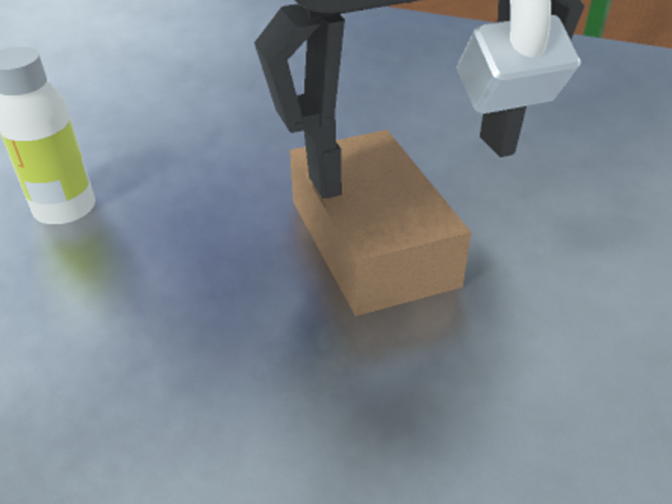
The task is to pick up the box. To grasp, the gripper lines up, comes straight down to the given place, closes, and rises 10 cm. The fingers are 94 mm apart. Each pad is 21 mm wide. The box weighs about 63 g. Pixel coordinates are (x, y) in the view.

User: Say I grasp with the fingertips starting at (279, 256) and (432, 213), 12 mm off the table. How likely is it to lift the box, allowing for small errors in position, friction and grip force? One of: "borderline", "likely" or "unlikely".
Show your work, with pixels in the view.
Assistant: Way in: clear.
The fingers overlap it by 26 mm from their tips.
Width at the pads: 62 mm
Once gripped, the pads press on it head-on.
Weight: about 63 g
Center of mass: (372, 215), 5 mm horizontally from the middle of where it's gripped
The pads can hold that.
Answer: likely
